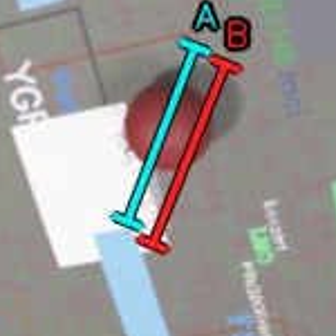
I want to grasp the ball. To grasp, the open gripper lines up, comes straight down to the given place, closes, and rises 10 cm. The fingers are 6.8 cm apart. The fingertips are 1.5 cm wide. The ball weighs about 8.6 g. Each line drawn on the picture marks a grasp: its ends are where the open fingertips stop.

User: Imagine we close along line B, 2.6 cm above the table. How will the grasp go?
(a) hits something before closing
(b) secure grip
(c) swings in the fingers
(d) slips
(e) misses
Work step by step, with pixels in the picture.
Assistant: Open fingertips: [152, 244] and [225, 64]
Way in: clear.
The fingers overlap it by 0.4 cm from their tips.
They meet a corner or a slope.
That's too steep for friction to hold.
Answer: d
